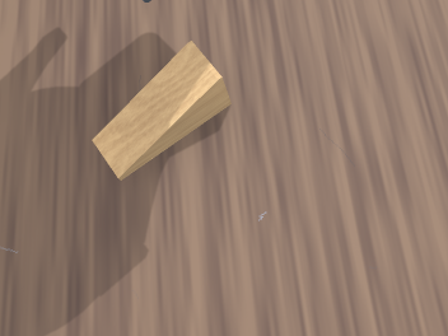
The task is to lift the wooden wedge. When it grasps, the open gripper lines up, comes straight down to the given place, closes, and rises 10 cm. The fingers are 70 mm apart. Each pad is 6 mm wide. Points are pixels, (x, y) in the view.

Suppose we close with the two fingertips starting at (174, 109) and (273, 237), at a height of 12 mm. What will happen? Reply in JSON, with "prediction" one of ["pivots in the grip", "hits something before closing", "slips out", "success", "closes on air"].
{"prediction": "hits something before closing"}
